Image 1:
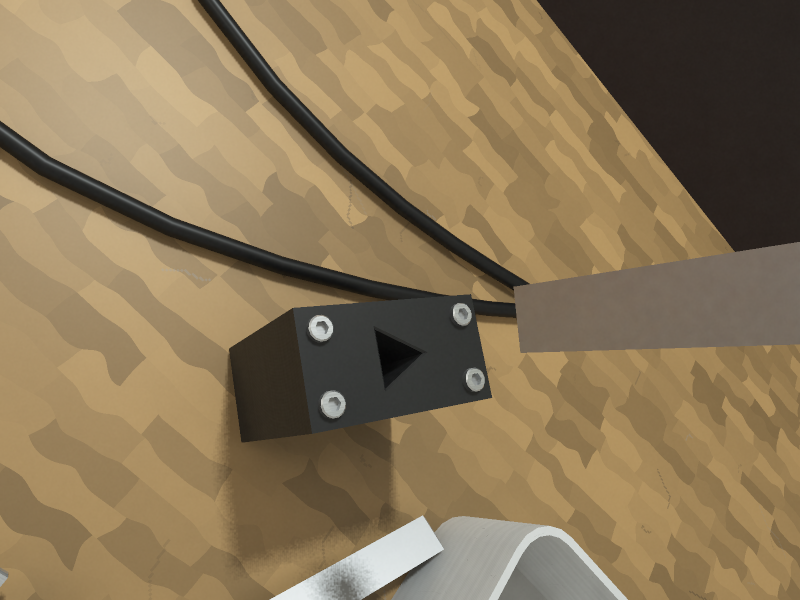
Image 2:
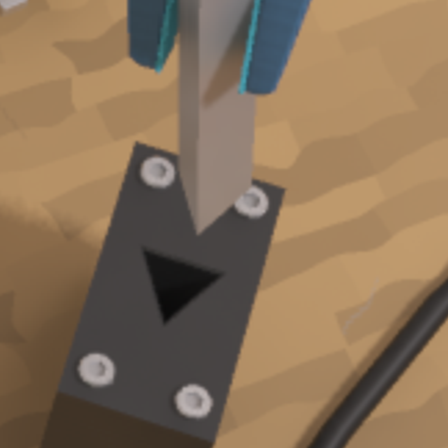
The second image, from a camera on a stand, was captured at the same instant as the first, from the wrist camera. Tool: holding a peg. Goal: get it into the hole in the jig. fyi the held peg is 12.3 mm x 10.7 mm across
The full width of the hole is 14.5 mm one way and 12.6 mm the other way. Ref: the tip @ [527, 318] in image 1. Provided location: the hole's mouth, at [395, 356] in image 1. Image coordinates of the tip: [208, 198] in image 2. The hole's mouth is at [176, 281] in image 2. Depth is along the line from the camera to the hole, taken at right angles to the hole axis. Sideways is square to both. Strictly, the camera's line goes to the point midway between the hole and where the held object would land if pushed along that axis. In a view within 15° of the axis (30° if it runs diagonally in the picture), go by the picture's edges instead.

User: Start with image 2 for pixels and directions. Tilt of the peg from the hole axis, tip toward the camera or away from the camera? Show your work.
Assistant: Tip at [208, 198]
50 mm back along its center line: [211, 52]
If it were straight, that would be at [264, 51]
The difference has a component of 17.8 px toward the camera
At about 5.81 px/mm, that's 17.8 / 5.81 = 3.1 mm
Its rear end leans asin(3.1 / 50) = 4° that way, so its tip points away from the camera
Final answer: away
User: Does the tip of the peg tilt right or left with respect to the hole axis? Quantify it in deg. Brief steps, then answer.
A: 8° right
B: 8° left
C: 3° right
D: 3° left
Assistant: Tip at [208, 198]
50 mm back along its center line: [211, 52]
If it were straight, that would be at [264, 51]
The difference has a component of 48.4 px left
At about 6.85 px/mm, that's 48.4 / 6.85 = 7.1 mm
Its rear end leans asin(7.1 / 50) = 8° that way, so its tip points right
Final answer: A
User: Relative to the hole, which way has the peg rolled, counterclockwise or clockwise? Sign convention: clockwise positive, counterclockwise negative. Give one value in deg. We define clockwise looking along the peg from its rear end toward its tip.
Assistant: 1
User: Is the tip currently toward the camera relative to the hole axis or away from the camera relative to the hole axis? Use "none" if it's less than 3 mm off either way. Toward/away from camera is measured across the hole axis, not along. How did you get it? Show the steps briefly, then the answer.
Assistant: Image 2: tip at [208, 198], hole at [176, 281]
Image 1: tip at [527, 318], hole at [395, 356]
Let g be the gap along the axis, d the offset away from image 2's camera, and s the offset to the right in image 2
s ≈ 0.3 mm
In image 2 it looks 14.5 mm out along the axis: 0.44 g + 0.9 d = 14.5
In image 1 it looks 26.0 mm out along the axis: 0.52 g - 0.84 d + 0.17 s = 26.0
Solving: g = 42.4 mm, d = -4.6 mm
Final answer: toward
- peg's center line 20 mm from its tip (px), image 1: [619, 310]
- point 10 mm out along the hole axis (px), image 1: [417, 349]
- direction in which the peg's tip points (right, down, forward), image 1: [-0.57, 0.10, 0.82]
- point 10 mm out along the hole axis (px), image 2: [185, 257]
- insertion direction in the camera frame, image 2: [-0.03, 0.51, 0.86]
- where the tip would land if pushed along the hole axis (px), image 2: [169, 303]
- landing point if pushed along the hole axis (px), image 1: [411, 354]
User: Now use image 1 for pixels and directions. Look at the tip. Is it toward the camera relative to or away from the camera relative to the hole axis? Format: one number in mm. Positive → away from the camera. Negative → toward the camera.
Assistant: 4.5
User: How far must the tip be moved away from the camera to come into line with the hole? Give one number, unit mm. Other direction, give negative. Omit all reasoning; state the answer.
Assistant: -4.5
